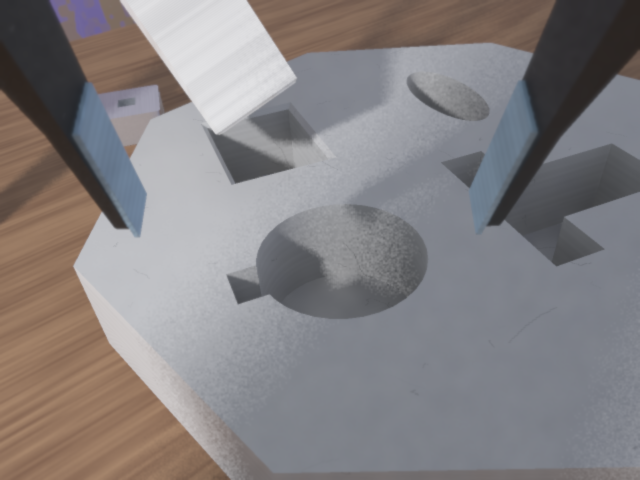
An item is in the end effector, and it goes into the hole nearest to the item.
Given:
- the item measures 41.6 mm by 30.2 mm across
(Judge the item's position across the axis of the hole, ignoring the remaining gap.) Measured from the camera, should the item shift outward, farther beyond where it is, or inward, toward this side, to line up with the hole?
Outward
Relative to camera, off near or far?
Near
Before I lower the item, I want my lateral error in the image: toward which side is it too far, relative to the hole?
The left.
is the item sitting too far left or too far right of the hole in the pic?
too far left
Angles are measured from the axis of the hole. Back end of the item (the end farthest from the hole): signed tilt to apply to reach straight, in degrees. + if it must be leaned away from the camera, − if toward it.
-25°
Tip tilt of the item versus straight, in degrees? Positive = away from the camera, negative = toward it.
-25°
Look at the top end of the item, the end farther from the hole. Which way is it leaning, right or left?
Left
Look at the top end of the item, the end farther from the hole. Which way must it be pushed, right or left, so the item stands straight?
Right
